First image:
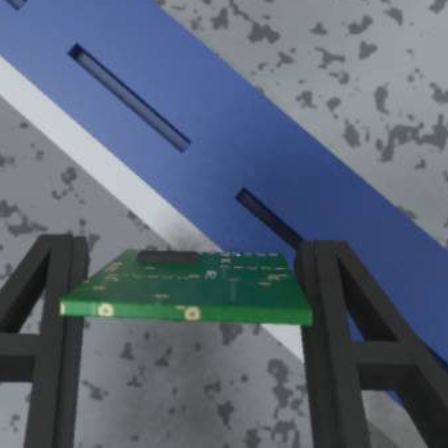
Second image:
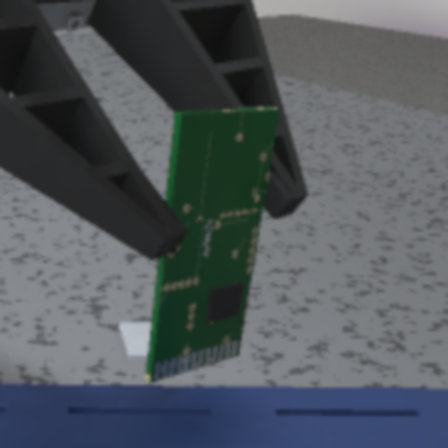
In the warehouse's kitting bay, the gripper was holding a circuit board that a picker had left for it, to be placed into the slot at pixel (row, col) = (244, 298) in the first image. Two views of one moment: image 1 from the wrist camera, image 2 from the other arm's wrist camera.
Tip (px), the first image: (204, 256)
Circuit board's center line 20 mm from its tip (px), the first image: (198, 272)
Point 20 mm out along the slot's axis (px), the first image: (324, 253)
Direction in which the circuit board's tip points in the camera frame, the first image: [0.11, 0.09, 0.99]
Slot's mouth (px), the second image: (141, 410)
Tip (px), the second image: (193, 368)
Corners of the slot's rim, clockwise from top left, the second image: (70, 405), (211, 407), (213, 414), (70, 412)
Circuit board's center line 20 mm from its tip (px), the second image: (207, 270)
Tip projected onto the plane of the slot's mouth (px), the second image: (192, 378)
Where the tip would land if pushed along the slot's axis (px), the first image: (203, 254)
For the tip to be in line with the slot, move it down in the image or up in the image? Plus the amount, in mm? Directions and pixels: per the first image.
1.8 mm up
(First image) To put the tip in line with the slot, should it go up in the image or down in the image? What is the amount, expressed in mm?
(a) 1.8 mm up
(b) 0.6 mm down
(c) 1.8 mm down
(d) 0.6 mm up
a
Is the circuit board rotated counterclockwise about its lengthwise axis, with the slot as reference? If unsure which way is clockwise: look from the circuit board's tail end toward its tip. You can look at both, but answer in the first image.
Yes
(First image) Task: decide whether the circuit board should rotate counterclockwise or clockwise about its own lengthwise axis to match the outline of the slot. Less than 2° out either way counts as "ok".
Clockwise
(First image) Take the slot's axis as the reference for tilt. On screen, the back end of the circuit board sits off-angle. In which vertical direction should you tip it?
Up
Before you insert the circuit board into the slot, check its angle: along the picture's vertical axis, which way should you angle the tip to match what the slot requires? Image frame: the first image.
Down
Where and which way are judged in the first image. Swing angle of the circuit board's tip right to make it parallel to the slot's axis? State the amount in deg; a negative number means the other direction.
-6
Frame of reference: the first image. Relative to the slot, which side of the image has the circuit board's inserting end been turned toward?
Right
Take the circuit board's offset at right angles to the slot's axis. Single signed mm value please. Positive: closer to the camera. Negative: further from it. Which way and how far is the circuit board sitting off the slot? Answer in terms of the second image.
-13.2
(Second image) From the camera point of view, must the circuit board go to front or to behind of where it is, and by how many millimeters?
To front, 13.2 mm
